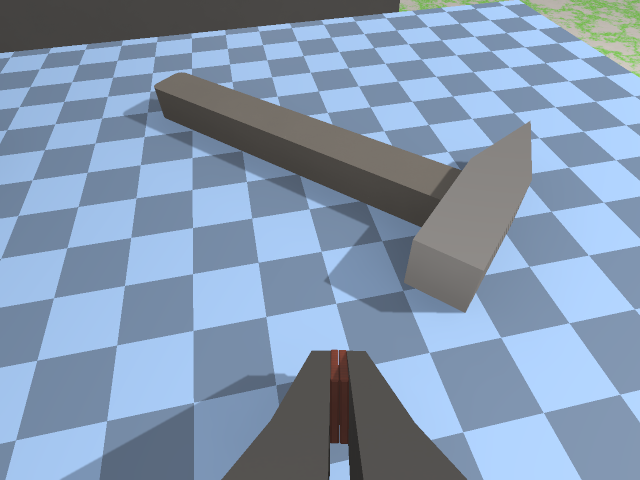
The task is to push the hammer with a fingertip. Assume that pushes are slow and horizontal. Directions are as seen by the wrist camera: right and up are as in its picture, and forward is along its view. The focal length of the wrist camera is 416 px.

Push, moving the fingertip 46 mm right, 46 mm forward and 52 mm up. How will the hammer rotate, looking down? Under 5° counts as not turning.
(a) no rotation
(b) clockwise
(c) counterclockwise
a
